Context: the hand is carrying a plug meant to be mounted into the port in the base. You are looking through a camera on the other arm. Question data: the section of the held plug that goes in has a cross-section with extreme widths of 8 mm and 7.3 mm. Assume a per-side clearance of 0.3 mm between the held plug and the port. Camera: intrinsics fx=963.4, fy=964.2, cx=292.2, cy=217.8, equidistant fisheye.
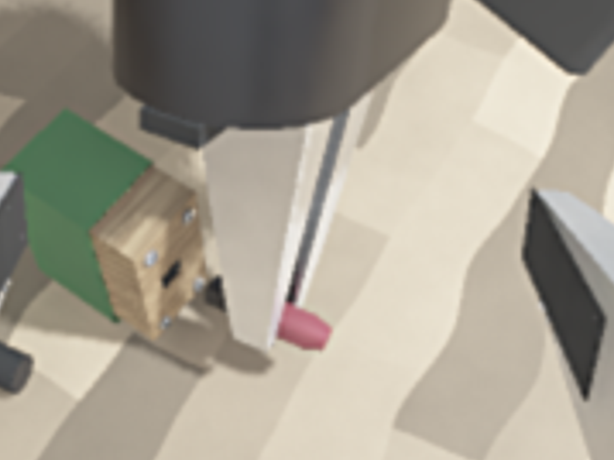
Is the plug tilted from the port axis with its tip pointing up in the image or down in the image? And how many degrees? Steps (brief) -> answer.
Tip at x=209, y=289
30 mm back along its center line: x=297, y=326
If it were straight, that would be at x=288, y=340
The difference has a component of 16.3 px up in the image
At about 3.32 px/mm, that's 16.3 / 3.32 = 4.9 mm
Its tail end leans asin(4.9 / 30) = 9° that way, so its tip points down in the image
Final answer: 9 deg down
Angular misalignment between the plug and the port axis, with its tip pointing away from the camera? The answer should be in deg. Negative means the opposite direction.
-3
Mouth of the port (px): x=171, y=274
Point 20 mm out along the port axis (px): x=223, y=308
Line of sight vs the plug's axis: 74 deg
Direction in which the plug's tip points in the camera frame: [-0.91, -0.36, 0.22]
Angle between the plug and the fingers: 95 deg
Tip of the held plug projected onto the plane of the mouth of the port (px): x=183, y=272
